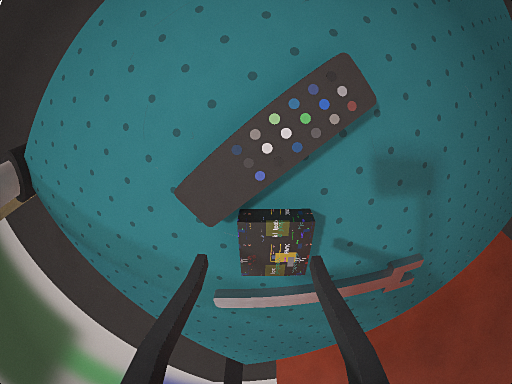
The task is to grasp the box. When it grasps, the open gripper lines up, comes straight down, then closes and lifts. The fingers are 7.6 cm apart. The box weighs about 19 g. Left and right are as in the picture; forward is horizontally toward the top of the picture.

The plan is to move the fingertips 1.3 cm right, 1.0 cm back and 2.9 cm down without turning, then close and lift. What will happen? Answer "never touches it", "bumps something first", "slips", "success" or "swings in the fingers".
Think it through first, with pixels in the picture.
Open fingertips: (231, 246) and (316, 246)
Their height above the table: 1.3 cm
Way in: clear.
The fingers overlap it by 0.7 cm from their tips.
Width at the pads: 6.0 cm
Once gripped, the pads press on it head-on.
Weight: about 19 g
Center of mass: (274, 244), 0.0 cm horizontally from the middle of where it's gripped
The pads can hold that.
Answer: success
